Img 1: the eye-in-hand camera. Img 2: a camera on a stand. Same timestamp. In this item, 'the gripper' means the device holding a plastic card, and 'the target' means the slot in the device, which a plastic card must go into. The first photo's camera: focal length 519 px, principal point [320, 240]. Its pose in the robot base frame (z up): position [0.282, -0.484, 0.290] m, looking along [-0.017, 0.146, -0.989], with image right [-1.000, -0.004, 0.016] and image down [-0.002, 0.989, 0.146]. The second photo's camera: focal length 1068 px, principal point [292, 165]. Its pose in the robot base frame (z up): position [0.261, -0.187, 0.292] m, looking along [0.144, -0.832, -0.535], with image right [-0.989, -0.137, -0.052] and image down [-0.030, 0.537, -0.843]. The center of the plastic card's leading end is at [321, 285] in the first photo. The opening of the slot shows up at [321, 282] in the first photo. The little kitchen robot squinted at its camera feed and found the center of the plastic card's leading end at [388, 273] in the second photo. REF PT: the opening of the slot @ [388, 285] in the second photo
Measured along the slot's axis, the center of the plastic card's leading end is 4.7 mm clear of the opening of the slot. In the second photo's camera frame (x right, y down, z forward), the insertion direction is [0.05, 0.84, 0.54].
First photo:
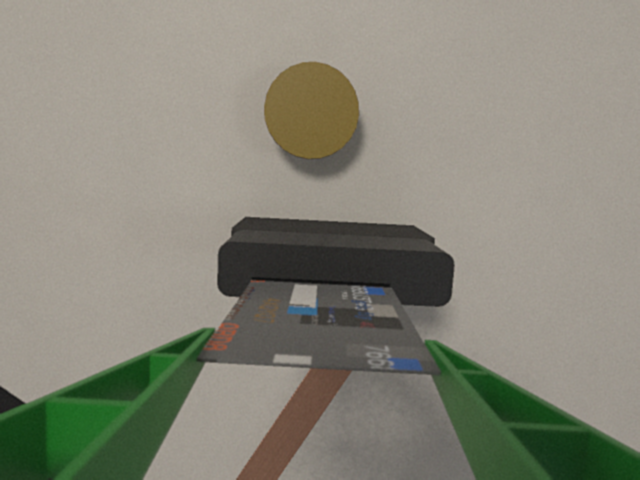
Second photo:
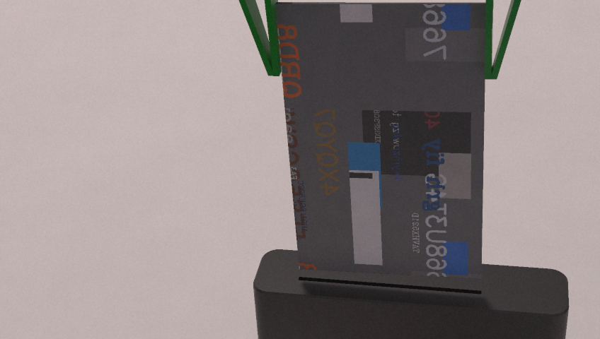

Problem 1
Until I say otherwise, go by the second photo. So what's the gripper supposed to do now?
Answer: It's lined up and straight, so slide it straight in.
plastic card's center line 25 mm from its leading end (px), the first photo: [321, 300]
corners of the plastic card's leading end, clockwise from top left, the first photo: [255, 280], [388, 287], [388, 290], [255, 282]
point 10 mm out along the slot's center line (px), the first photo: [321, 288]
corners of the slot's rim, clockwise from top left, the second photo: [301, 276], [479, 290], [478, 294], [300, 280]
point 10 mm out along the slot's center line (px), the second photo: [388, 258]
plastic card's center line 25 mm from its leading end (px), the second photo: [386, 202]
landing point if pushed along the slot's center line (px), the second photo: [388, 285]
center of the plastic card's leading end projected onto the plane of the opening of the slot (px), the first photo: [321, 282]
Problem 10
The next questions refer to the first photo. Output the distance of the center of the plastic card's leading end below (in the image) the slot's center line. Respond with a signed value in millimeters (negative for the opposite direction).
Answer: 0
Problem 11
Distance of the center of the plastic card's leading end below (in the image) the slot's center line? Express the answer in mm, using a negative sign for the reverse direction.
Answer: 0
